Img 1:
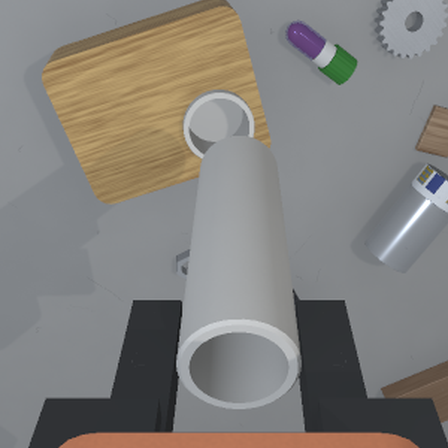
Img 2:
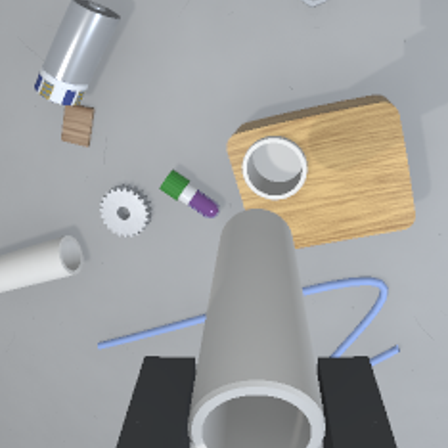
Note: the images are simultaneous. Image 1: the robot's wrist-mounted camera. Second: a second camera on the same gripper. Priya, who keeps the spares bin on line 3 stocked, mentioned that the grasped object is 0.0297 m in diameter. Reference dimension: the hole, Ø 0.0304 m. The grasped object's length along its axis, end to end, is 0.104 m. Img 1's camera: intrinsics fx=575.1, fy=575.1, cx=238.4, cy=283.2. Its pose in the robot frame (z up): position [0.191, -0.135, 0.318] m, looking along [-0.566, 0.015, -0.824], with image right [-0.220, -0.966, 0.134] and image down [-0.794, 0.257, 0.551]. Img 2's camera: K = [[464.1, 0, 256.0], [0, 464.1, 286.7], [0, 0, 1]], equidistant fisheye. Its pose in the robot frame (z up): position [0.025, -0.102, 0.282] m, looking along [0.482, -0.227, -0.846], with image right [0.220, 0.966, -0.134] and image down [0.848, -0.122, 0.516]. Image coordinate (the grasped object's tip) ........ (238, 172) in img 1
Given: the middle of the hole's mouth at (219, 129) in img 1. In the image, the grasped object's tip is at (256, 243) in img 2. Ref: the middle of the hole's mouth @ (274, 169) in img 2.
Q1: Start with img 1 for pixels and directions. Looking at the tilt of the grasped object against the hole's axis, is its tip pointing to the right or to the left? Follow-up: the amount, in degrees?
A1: right, 8 degrees

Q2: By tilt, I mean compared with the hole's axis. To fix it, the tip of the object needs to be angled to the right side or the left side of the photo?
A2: It needs to be angled to the left side.

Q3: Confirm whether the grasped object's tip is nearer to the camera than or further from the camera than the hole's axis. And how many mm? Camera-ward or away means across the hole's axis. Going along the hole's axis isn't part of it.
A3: nearer, 8.2 mm

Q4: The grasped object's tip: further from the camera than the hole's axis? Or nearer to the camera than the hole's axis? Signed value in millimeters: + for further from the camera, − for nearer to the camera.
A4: -8.2
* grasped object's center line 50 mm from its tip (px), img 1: (238, 244)
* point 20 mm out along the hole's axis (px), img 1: (224, 143)
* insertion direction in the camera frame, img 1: [-0.13, -0.55, 0.82]
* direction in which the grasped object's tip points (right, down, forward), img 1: [0.00, -0.60, 0.80]
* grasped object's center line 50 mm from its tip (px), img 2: (256, 306)
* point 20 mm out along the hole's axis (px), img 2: (270, 180)
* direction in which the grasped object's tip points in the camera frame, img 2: [0.00, -0.47, 0.88]
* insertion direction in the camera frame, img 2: [0.13, -0.52, 0.85]
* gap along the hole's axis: 75.4 mm
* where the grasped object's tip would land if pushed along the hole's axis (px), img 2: (274, 184)
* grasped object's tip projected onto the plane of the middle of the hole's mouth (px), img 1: (218, 112)
